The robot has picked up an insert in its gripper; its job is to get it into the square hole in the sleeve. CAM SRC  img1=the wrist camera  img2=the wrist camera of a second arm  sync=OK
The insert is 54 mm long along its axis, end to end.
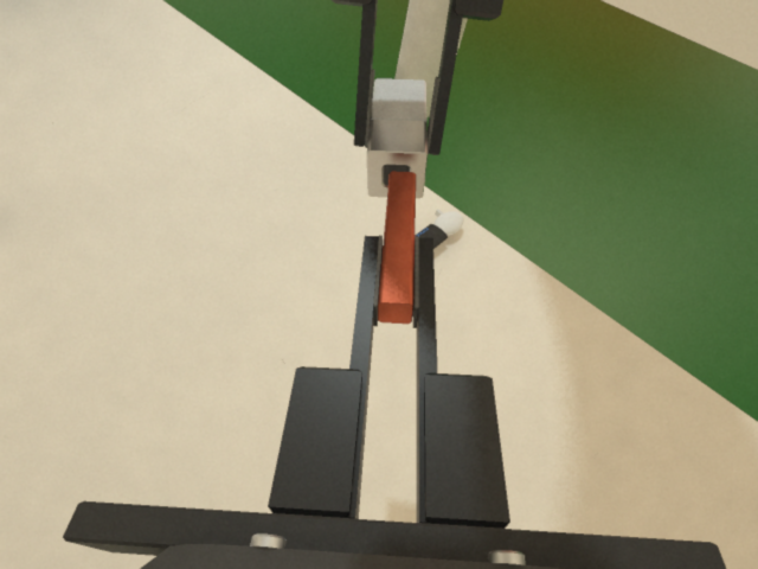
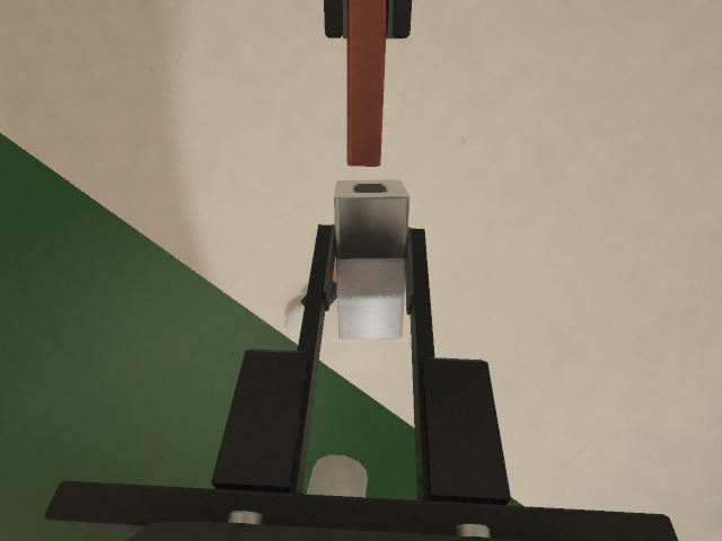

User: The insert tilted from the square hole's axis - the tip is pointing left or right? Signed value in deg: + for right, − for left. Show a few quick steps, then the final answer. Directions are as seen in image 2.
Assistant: Tip at [363, 162]
30 mm back along its center line: [366, 33]
If it were straight, that would be at [363, 34]
The difference has a component of 2.6 px right
At about 4.23 px/mm, that's 2.6 / 4.23 = 0.6 mm
Its back end leans asin(0.6 / 30) = 1° that way, so its tip points left
Answer: -1

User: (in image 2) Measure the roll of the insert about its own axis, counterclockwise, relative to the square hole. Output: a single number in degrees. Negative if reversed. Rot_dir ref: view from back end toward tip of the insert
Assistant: 1

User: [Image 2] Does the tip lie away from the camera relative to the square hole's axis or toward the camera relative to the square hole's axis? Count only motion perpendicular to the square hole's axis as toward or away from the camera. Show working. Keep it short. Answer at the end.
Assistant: Image 2: tip at [363, 162], square hole at [370, 187]
Image 1: tip at [402, 182], square hole at [396, 176]
Let g be the gap along the axis, d the offset away from image 2's camera, and s the offset to the right in image 2
s ≈ -2.0 mm
In image 2 it looks 6.8 mm out along the axis: 0.97 g + 0.24 d = 6.8
In image 1 it looks 1.9 mm out along the axis: 0.64 g + 0.77 d - 0.03 s = 1.9
Solving: g = 8.1 mm, d = -4.3 mm
Answer: Toward

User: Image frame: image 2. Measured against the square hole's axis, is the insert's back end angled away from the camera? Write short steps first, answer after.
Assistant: If it were straight, the insert would be seen about 80° from end-on
It's seen about 76° from end-on
Its back end leans 80 - 76 = 4° toward the camera, so its tip points away from the camera
Answer: No
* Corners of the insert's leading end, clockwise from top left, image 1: [389, 170], [416, 171], [414, 193], [389, 192]
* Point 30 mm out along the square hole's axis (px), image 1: [393, 240]
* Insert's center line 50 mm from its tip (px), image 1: [395, 302]
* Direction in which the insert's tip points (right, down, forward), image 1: [0.07, -0.77, 0.63]
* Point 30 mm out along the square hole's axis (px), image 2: [371, 72]
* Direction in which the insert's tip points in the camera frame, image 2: [-0.02, 0.87, 0.50]
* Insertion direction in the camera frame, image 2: [0.00, 0.90, 0.44]
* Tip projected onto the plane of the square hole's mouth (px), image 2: [363, 191]
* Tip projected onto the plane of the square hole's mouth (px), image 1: [402, 166]
